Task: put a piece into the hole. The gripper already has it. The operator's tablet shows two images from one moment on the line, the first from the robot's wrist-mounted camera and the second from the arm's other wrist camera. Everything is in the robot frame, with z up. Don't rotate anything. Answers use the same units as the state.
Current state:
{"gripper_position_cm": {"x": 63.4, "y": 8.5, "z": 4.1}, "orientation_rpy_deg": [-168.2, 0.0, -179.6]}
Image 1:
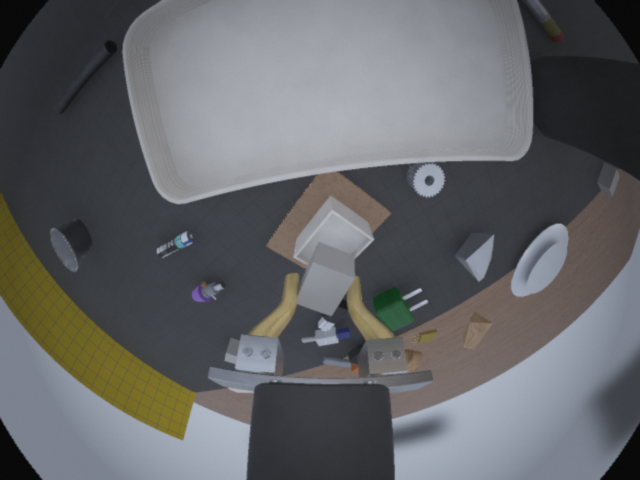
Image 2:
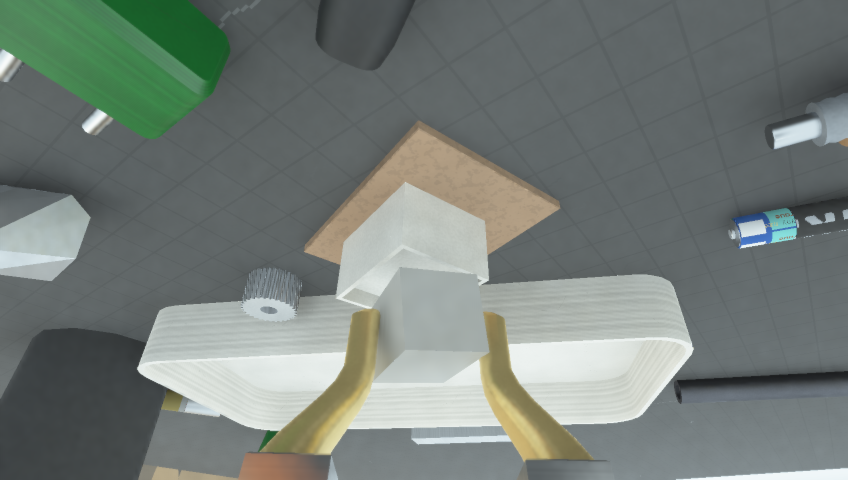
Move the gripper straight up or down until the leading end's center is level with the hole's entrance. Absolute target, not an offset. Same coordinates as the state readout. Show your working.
Now at {"x": 63.4, "y": 8.5, "z": 4.1}
Move by {"x": 0.0, "y": 0.0, "z": -0.7}
x: 63.4 + 0.0 = 63.4
y: 8.5 + 0.0 = 8.5
z: 4.1 - 0.7 = 3.4
=> {"x": 63.4, "y": 8.5, "z": 3.4}
